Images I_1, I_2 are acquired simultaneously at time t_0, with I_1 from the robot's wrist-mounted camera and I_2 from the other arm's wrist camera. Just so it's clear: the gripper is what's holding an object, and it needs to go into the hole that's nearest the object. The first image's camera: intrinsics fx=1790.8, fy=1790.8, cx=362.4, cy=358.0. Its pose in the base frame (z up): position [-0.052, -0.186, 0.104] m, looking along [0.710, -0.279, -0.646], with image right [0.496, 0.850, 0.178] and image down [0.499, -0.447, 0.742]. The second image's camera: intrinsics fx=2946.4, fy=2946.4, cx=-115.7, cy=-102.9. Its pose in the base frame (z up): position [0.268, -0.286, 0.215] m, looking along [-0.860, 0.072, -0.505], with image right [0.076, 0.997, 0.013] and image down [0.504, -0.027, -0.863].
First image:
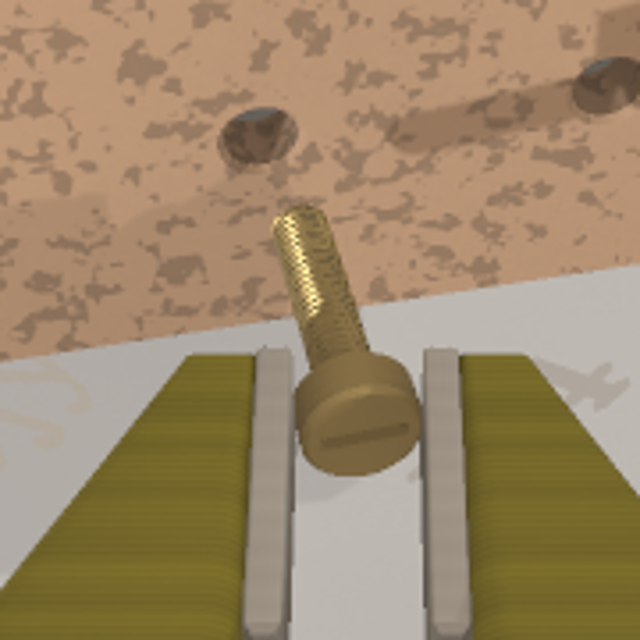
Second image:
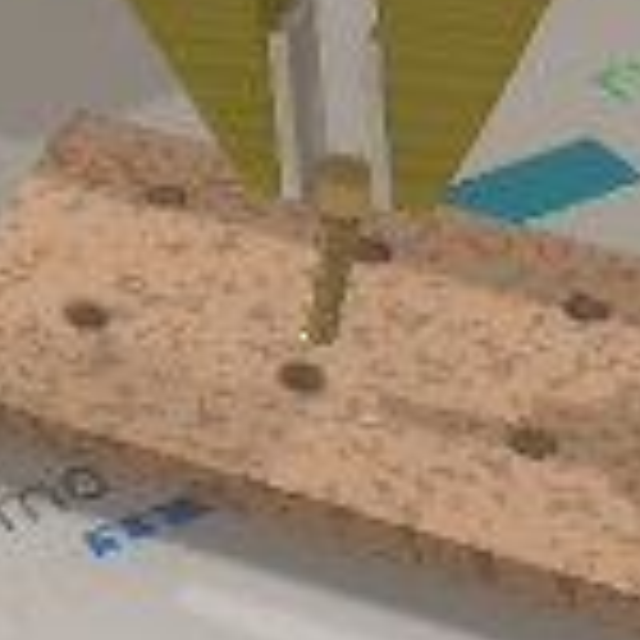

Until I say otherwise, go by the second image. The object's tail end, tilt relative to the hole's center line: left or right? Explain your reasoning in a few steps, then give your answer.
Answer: Tip at (318,335)
20 mm back along its center line: (349,173)
If it were straight, that would be at (336,181)
The difference has a component of 12.3 px right
At about 9.91 px/mm, that's 12.3 / 9.91 = 1.2 mm
Its tail end leans asin(1.2 / 20) = 3° that way, so its tip points left
Final answer: Right
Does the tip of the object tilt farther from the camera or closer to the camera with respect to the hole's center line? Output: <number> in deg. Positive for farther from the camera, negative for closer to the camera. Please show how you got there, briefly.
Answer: If it were straight, the object would be seen about 52° from end-on
It's seen about 57° from end-on
Its tail end leans 57 - 52 = 5° farther from the camera, so its tip points closer to the camera
Final answer: -5
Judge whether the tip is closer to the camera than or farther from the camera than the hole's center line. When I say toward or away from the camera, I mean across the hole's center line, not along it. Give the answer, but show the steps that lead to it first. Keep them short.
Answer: The second image: tip at (318,335), hole at (305,374)
The first image: tip at (299,226), hole at (262,141)
Let g be the gap along the axis, d the offset away from the second image's camera, and s the offset to the right in the second image
s ≈ 1.0 mm
In the second image it looks 4.3 mm out along the axis: 0.78 g + 0.63 d = 4.3
In the first image it looks 6.1 mm out along the axis: 0.67 g - 0.73 d - 0.11 s = 6.1
Solving: g = 7.1 mm, d = -2.0 mm
Final answer: Closer
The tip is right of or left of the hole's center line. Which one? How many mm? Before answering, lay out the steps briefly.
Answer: Tip at (318,335), hole at (305,374)
Gap along the axis ≈ 7.0 mm
Pushed straight in, it lands at (313,387)
Its miss has a component of 9.3 px right
Scale that way ≈ 9.47 px/mm
Offset = 9.3 / 9.47 = 1.0 mm
Final answer: 1.0 mm right
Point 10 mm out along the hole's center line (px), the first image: (284,243)
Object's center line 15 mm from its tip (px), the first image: (345,376)
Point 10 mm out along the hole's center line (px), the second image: (313,300)
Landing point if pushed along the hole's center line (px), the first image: (283,156)
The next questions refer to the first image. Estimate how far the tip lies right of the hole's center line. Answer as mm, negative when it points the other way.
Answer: 1.2
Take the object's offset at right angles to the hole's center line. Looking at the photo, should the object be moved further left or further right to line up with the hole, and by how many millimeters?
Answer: Further left, 1.2 mm
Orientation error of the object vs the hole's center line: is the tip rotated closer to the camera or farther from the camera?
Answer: Farther
